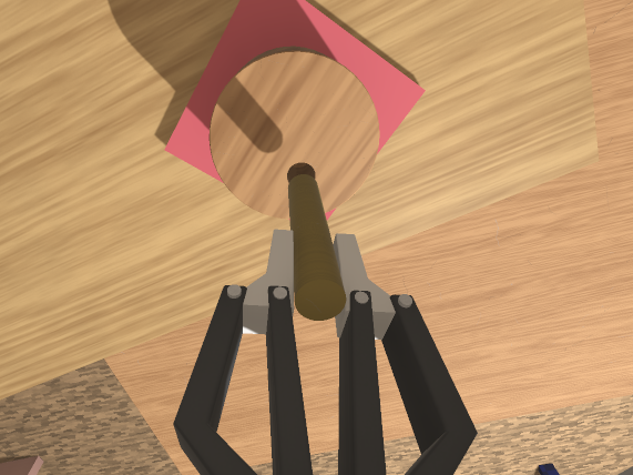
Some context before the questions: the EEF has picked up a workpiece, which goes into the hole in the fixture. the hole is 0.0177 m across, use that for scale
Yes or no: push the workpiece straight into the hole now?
Yes. It's lined up and straight, so slide it straight in.
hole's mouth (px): (301, 176)
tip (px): (303, 188)
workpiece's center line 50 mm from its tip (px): (309, 230)
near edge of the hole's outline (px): (299, 162)
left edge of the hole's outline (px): (287, 178)
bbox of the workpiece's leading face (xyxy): [288, 174, 318, 202]
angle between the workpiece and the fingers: 16°
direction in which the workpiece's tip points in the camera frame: [-0.03, -0.45, 0.90]
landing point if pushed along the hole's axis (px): (301, 176)
